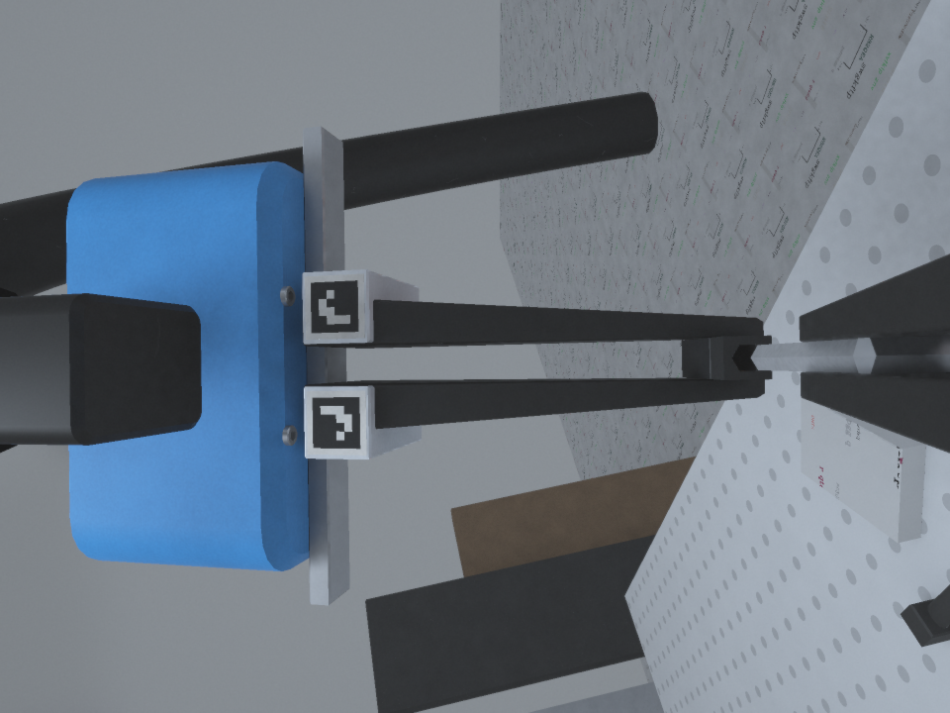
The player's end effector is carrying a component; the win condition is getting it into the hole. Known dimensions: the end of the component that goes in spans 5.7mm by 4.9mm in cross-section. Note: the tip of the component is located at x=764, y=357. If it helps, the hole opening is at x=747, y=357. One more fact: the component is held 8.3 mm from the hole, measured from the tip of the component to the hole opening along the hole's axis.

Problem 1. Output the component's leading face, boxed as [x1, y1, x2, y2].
[750, 344, 778, 370]
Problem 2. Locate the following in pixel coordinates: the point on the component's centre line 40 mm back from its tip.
x=886, y=355
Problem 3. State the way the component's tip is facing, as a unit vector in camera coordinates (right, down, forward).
[0.01, 0.01, 1.00]
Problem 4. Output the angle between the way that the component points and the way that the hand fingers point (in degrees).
0.0°
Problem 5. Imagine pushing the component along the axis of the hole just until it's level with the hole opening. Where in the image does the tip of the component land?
x=747, y=357
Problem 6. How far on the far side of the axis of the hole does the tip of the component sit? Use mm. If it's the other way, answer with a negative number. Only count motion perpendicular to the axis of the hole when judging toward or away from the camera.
0.0
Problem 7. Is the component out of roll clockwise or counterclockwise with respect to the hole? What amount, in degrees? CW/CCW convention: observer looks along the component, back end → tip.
0.0°
